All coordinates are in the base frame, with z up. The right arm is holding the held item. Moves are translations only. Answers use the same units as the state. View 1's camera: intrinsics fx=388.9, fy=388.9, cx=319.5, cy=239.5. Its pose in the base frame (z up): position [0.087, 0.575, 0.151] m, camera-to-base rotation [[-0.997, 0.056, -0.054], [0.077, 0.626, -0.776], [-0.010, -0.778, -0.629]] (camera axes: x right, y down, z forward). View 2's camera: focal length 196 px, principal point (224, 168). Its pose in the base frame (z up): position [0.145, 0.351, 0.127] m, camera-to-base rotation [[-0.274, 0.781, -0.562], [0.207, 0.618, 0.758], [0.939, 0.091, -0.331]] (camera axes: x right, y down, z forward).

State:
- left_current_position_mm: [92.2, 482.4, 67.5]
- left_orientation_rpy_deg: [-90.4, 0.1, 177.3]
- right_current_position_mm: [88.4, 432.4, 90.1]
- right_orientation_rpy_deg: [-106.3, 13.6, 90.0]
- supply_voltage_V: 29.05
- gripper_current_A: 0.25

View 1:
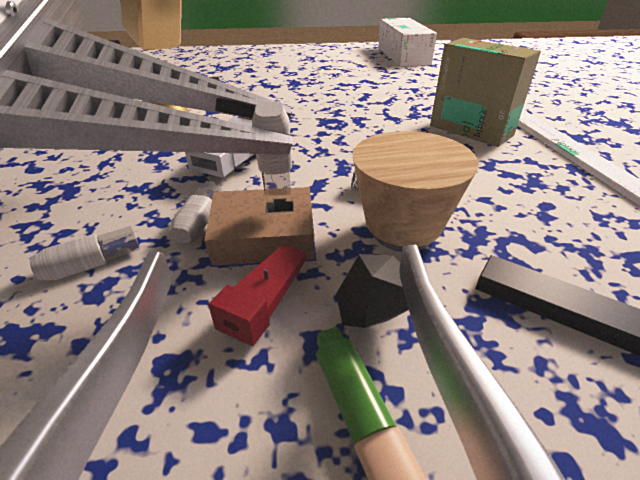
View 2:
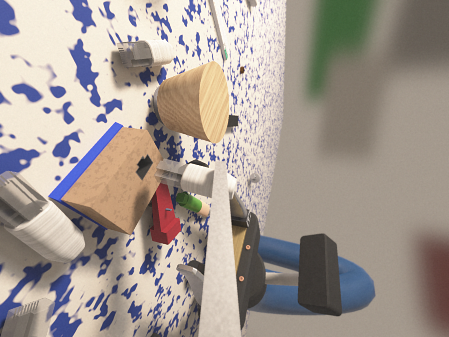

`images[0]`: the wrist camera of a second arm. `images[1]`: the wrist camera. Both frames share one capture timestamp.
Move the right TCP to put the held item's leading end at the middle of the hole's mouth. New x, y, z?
[88.4, 431.2, 80.3]

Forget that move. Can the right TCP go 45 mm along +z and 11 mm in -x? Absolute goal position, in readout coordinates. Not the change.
[77.4, 432.4, 135.1]

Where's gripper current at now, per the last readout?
0.25 A
